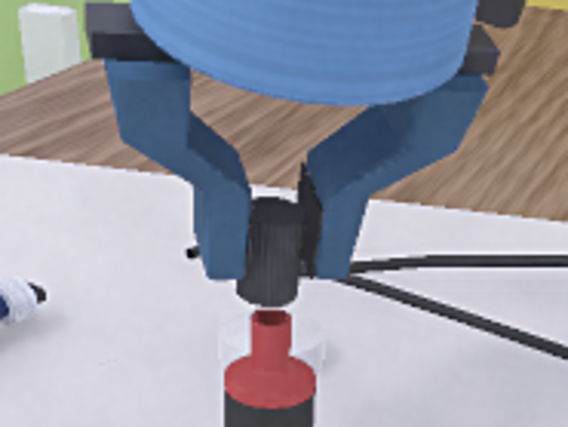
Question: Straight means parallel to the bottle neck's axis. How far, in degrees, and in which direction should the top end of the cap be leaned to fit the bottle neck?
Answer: 4° to the left

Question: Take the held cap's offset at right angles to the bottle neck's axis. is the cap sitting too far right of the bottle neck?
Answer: no

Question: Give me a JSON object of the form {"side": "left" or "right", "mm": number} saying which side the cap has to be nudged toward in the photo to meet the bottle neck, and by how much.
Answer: {"side": "right", "mm": 1.2}
